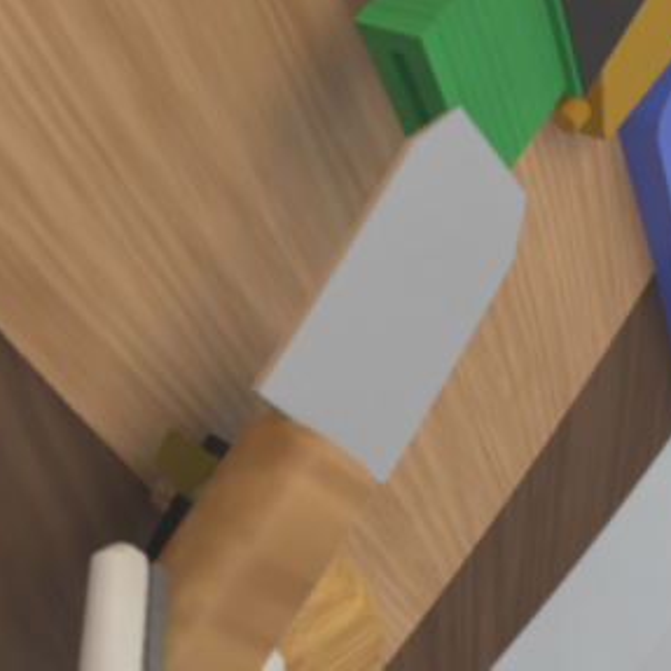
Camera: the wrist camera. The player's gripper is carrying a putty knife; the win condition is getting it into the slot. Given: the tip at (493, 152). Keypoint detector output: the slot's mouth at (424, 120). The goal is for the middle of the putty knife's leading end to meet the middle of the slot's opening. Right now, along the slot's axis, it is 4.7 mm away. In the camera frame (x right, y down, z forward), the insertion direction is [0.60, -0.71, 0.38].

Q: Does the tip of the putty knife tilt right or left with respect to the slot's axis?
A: left

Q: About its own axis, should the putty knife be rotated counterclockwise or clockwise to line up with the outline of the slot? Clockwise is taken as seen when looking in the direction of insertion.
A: clockwise

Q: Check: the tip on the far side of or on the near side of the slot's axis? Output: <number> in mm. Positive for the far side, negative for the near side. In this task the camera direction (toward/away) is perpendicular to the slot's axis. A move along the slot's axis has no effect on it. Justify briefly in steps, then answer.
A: Tip at (493, 152), slot at (424, 120)
Gap along the axis ≈ 4.7 mm
Pushed straight in, it lands at (511, 125)
Its miss has a component of 47.5 px to the near side
Scale that way ≈ 3.53 px/mm
Offset = 47.5 / 3.53 = 13.5 mm
Final answer: -13.5

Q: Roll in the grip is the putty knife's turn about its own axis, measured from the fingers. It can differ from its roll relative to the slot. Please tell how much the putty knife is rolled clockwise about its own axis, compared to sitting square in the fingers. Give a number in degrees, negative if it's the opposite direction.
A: 0

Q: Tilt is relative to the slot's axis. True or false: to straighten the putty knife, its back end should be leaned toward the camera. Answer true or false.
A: true

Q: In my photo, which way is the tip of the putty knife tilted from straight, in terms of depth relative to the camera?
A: Toward the camera
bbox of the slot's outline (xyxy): [388, 50, 454, 182]
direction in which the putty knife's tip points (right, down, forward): [0.53, -0.78, 0.33]
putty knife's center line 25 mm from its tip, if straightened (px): (382, 307)
